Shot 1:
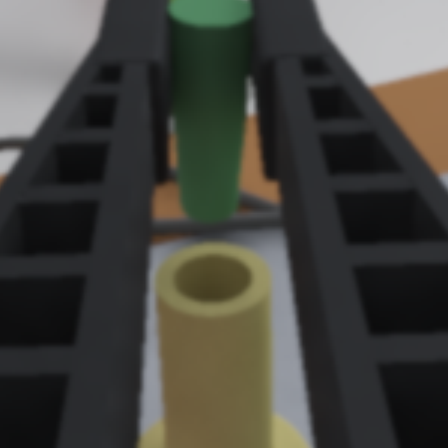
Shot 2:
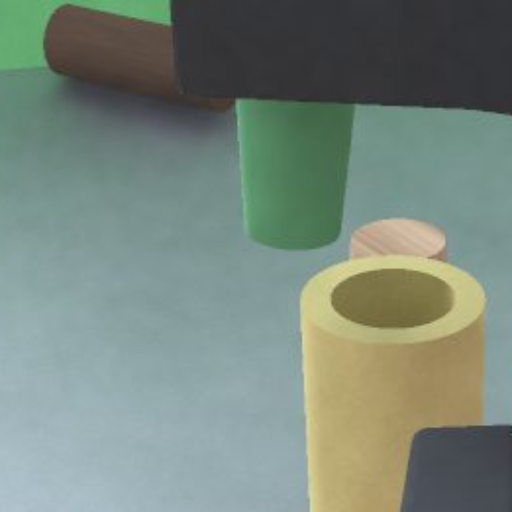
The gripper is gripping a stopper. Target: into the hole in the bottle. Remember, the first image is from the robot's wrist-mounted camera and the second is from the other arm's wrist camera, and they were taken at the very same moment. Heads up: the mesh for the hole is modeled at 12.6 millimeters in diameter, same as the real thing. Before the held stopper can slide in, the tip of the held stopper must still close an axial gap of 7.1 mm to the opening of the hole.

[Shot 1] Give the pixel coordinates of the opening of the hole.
[212, 277]
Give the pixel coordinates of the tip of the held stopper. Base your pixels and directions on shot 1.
[208, 204]
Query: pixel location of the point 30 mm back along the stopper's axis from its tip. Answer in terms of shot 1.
[211, 40]
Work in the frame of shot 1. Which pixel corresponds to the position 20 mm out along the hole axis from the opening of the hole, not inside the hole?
[208, 166]
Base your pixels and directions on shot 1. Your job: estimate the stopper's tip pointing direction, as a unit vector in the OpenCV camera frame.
[-0.01, 0.90, 0.44]
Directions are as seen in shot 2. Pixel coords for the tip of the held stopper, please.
[292, 229]
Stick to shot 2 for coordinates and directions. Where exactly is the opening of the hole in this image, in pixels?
[393, 297]
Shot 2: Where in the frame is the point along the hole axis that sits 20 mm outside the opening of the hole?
[390, 110]
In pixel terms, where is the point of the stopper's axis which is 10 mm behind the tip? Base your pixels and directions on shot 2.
[295, 133]
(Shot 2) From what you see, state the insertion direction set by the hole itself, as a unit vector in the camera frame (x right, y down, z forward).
[-0.03, 0.81, 0.58]
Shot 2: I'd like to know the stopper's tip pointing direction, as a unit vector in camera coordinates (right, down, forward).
[-0.09, 0.84, 0.54]
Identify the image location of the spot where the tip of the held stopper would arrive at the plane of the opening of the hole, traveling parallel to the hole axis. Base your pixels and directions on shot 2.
[296, 294]
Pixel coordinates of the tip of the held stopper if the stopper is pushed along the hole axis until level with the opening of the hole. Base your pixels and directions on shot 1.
[210, 241]
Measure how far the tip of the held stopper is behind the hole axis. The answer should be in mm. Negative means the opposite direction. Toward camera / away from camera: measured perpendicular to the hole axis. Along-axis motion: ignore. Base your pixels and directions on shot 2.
1
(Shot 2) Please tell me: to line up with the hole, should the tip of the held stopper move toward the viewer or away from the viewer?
Toward
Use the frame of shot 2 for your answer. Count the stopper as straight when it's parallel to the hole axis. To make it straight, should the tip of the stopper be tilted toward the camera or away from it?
The tip should be tilted 2.1° away from the camera.
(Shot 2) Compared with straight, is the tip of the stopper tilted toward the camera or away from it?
The tip is tilted 2.1° toward the camera.
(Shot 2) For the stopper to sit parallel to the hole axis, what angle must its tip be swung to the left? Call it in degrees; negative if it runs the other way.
-3.7
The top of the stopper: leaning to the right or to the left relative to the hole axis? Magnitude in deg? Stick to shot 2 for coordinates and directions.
Right, 3.7°
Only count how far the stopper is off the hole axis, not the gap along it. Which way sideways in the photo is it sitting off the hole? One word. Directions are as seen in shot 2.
left
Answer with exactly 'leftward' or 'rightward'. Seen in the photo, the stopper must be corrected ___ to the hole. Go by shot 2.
rightward
